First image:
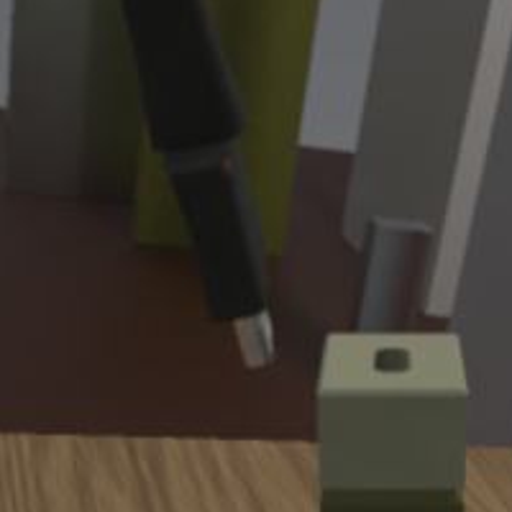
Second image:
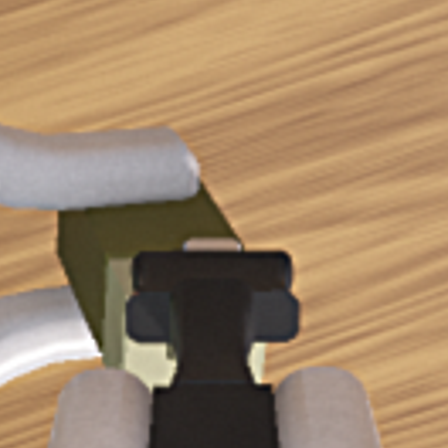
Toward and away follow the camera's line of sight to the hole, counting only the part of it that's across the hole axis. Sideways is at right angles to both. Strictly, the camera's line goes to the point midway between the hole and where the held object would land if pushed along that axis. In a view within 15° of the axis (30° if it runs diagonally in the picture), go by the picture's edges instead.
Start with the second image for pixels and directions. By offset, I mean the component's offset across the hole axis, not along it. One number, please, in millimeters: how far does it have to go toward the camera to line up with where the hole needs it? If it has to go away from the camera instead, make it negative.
-11 mm
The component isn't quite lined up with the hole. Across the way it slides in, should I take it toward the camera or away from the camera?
away
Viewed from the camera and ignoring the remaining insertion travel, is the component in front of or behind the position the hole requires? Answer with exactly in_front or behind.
in_front
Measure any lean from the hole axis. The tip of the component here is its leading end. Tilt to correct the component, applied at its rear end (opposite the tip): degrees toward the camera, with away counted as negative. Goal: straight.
-16.1°
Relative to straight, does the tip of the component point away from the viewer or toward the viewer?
away
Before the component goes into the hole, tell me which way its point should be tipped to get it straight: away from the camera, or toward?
Toward
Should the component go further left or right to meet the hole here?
left
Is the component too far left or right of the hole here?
right
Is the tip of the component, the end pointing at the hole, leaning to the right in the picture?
Yes
